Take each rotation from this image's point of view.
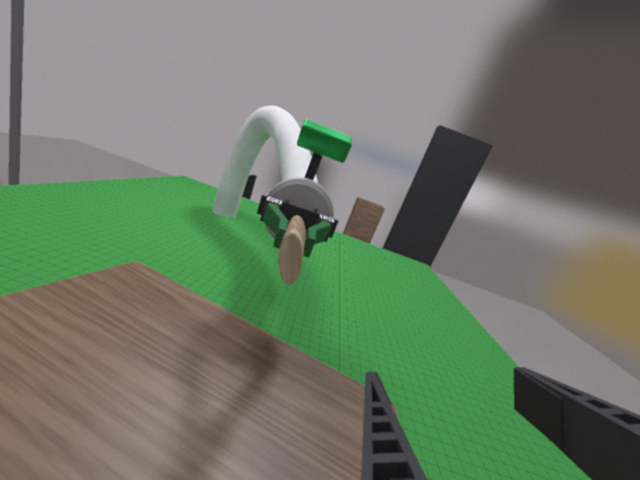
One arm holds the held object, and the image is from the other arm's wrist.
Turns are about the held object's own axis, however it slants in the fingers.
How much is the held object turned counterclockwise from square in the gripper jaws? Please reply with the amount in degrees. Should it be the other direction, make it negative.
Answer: 14

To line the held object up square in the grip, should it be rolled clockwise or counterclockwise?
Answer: Clockwise
